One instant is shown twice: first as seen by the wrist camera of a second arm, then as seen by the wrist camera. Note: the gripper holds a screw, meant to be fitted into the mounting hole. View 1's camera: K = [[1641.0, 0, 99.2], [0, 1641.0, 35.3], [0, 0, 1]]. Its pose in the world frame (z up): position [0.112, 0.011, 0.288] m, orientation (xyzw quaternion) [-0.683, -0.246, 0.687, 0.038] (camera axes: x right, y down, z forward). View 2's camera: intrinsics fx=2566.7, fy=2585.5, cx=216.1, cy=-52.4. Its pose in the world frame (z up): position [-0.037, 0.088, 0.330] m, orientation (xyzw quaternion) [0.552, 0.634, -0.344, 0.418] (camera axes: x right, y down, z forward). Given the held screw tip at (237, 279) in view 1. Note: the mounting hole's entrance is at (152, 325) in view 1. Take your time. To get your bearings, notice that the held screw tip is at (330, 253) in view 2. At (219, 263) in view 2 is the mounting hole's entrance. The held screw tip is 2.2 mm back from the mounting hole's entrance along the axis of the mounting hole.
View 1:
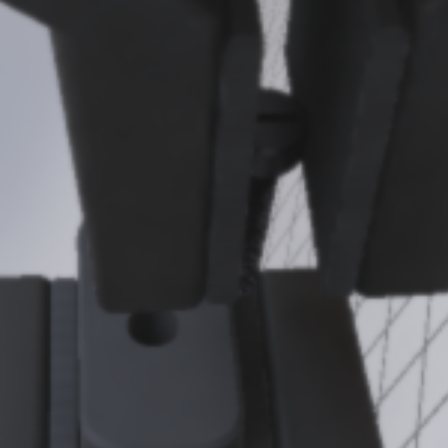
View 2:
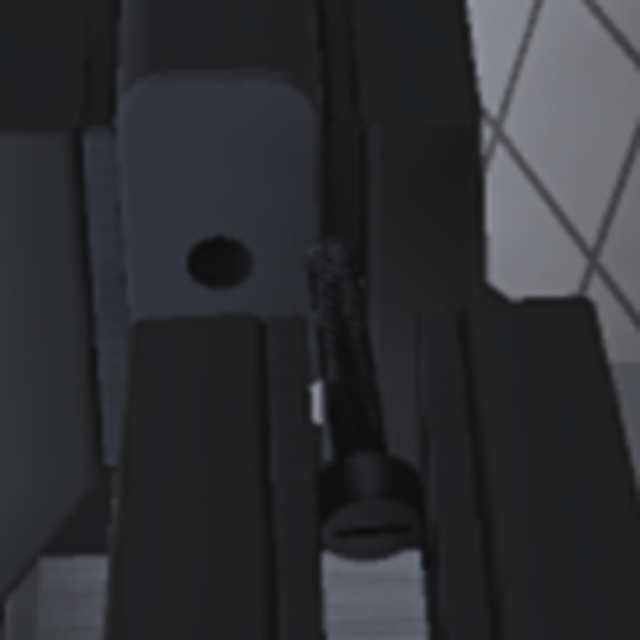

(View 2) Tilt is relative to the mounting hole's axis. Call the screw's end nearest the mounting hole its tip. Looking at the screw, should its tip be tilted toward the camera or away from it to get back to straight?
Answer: away
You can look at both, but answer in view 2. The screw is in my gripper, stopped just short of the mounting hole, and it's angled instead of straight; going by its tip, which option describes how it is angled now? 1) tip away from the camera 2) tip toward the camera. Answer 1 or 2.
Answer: 2
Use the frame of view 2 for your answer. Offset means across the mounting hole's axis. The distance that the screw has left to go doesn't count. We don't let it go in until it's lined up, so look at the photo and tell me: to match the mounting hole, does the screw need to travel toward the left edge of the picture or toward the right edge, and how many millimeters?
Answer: Toward the left edge, 6.3 mm
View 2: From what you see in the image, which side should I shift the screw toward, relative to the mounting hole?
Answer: The left
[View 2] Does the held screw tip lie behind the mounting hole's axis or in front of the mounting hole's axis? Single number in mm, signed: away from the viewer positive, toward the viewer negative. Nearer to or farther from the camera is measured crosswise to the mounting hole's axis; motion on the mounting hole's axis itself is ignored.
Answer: -2.1
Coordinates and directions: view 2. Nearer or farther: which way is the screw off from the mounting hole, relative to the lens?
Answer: Nearer
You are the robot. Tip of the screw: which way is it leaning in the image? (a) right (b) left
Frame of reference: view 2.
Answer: b
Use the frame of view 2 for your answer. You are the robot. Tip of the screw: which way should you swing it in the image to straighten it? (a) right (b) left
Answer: a
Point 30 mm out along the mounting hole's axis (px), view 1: (148, 3)
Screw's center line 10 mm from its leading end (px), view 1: (252, 199)
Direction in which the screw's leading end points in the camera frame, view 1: [-0.04, 0.67, 0.75]
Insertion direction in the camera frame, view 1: [0.03, 0.77, 0.63]
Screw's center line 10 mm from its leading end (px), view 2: (351, 393)
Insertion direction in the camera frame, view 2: [0.00, -0.52, 0.85]
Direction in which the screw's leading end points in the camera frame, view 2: [-0.08, -0.65, 0.76]
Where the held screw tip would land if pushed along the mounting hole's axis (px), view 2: (329, 229)
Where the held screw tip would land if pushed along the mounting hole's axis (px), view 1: (236, 300)
